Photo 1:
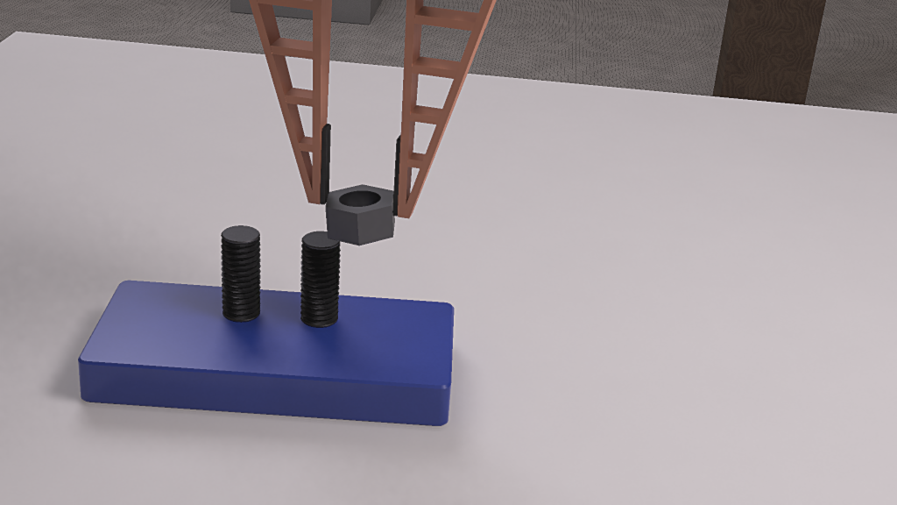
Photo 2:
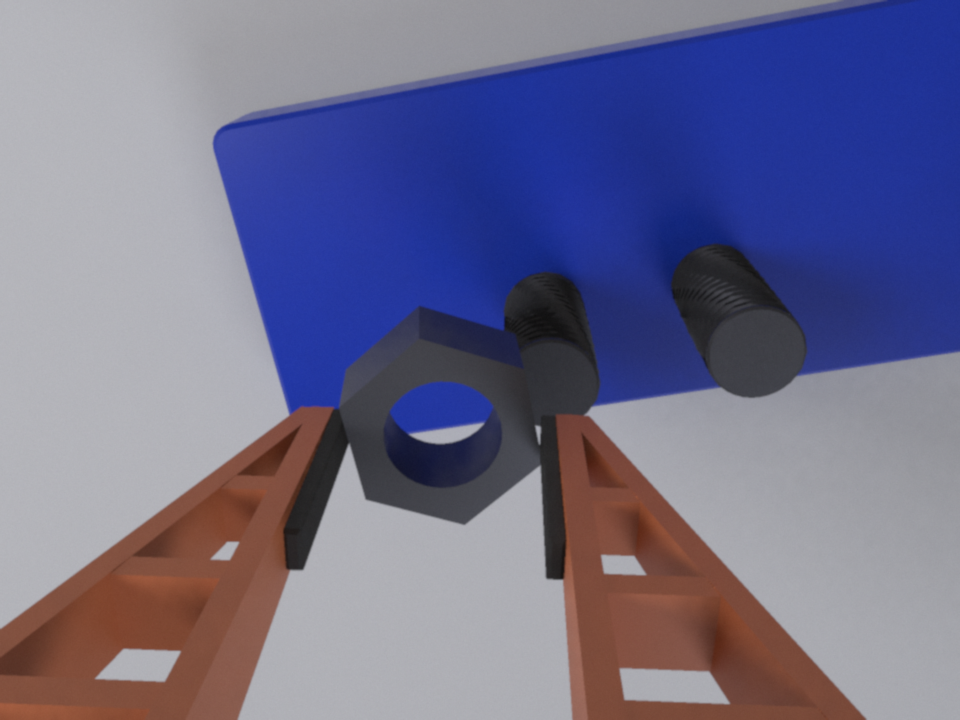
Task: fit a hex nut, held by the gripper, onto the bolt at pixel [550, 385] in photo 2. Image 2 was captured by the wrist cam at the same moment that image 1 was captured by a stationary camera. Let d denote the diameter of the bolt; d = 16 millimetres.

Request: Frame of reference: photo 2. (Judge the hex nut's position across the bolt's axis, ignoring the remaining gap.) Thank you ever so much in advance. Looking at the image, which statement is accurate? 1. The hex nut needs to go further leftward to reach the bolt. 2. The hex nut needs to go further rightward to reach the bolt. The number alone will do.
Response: 2

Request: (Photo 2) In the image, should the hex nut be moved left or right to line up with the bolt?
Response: Right

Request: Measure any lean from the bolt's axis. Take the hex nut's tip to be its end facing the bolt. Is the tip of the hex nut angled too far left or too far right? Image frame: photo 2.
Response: Too far left

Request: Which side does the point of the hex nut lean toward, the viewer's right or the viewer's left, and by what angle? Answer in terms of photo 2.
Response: The viewer's left, 5.4°
